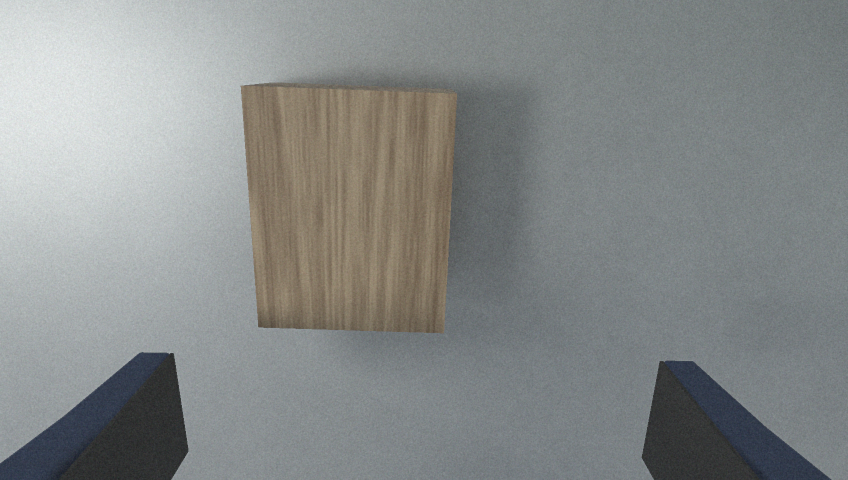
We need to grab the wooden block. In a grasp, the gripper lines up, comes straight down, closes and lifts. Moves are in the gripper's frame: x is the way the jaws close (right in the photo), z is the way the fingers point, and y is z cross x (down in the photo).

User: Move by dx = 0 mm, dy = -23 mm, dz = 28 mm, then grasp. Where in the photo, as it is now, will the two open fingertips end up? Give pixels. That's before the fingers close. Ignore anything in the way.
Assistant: [226, 237] and [615, 244]

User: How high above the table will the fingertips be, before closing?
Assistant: 8 mm

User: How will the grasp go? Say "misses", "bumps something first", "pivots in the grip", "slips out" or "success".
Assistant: success
